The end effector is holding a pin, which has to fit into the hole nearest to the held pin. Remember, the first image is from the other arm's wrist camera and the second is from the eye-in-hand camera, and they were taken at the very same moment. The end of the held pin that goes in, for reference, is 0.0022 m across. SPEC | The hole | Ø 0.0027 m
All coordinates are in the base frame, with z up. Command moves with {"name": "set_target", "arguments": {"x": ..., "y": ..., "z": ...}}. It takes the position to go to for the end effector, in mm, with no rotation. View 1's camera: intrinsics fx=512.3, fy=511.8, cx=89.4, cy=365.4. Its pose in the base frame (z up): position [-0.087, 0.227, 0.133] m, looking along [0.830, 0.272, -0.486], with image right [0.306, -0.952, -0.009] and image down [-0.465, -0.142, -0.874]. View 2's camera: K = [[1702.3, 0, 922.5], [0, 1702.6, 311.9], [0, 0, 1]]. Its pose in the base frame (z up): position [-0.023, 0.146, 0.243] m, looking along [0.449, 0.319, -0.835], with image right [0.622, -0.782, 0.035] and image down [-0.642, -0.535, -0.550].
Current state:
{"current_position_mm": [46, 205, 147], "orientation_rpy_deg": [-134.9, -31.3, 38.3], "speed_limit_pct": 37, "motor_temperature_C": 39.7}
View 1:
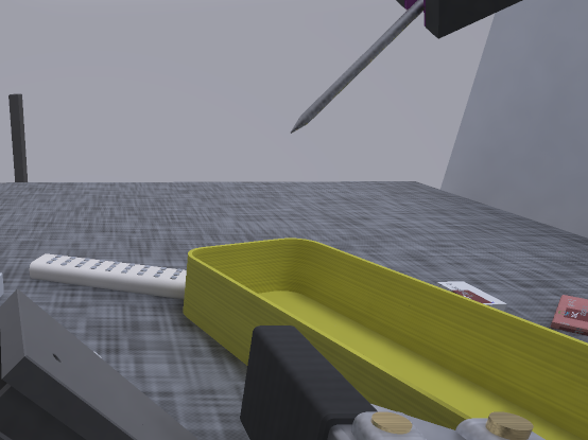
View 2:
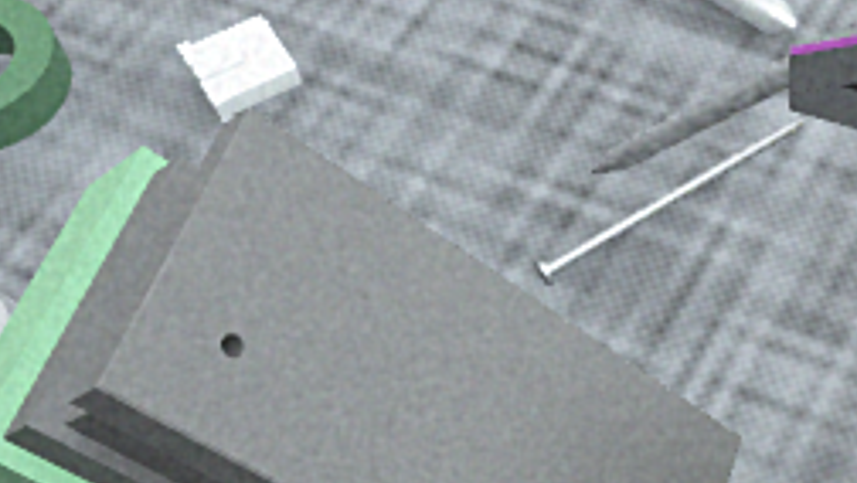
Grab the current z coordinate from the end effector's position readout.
147
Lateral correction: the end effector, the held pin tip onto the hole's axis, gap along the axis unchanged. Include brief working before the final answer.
Now at [46, 205, 147]
Move by [1, 1, 0]
x: 46 + 1 = 47
y: 205 + 1 = 206
z: 147 + 0 = 147
Answer: {"name": "set_target", "arguments": {"x": 47, "y": 206, "z": 147}}
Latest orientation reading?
[-134.9, -31.3, 38.3]
